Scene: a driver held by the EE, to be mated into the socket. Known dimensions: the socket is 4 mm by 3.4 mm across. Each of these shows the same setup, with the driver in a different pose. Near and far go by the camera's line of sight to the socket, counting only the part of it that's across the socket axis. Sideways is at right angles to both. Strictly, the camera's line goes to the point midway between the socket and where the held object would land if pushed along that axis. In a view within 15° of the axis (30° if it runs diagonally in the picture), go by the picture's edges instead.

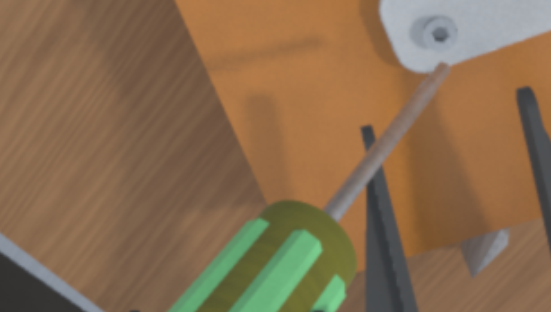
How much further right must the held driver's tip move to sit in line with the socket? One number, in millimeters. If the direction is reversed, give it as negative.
-0.5
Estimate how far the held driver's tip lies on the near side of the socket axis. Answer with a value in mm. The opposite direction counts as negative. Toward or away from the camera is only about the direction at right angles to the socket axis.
-0.9
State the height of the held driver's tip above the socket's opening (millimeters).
24.6

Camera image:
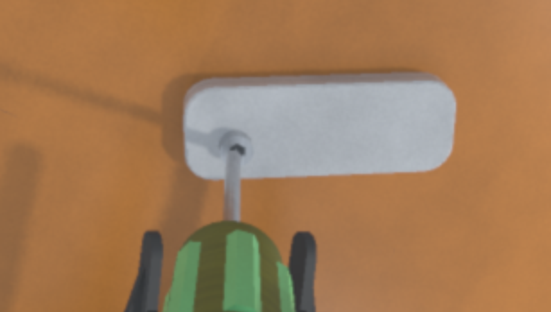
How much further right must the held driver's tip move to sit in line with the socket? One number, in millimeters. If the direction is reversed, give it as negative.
1.0
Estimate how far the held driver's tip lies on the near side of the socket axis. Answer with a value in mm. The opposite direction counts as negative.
0.3
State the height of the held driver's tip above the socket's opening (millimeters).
2.6

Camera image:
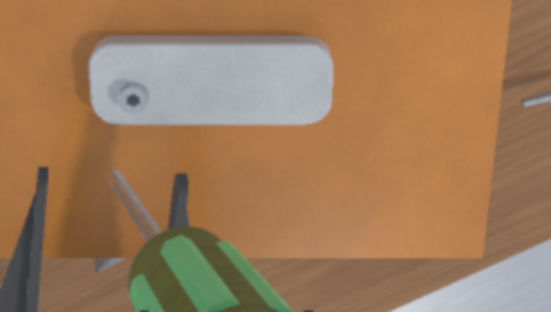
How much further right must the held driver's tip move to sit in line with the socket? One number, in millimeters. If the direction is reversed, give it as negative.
0.1
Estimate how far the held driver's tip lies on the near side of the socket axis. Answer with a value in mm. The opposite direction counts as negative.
0.0
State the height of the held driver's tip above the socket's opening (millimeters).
42.9

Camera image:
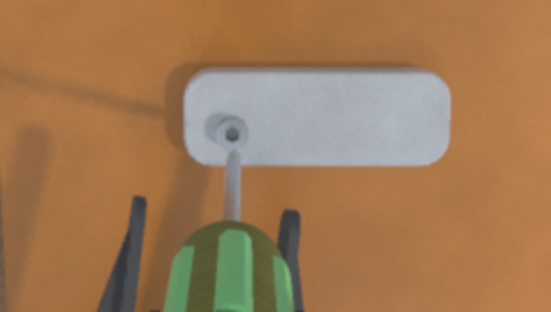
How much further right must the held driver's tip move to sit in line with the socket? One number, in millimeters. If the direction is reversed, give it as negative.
-0.6
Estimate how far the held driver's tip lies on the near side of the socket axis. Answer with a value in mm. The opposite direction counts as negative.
-1.9
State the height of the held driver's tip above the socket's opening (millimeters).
11.9

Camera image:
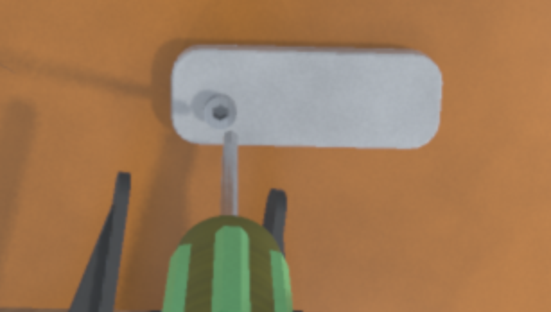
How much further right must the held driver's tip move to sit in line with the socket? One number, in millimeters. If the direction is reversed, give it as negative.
-2.9
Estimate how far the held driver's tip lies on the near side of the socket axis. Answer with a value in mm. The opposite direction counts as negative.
-2.9
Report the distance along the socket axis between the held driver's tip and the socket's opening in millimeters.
Hard to tell when looking along the axis: roughly 6 to 31 mm. A look from the side would settle it.

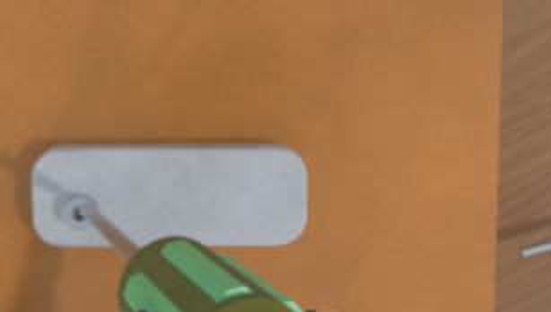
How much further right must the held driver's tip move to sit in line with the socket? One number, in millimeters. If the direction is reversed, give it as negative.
-0.6
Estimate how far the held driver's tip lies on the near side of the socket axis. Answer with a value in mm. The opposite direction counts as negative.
4.2
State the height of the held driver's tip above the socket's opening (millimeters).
7.0

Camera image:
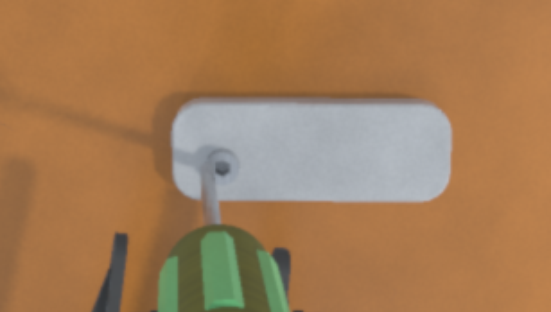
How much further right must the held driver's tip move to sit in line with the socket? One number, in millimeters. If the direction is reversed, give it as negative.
3.7
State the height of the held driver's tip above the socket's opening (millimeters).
0.3

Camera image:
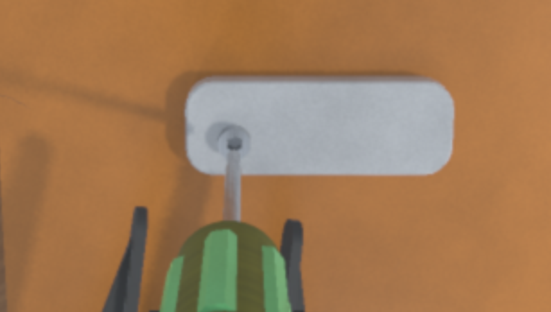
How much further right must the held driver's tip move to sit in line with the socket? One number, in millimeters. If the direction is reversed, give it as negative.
0.0
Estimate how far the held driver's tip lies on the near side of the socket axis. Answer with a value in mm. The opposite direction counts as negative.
0.0
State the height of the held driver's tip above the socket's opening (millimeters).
10.1
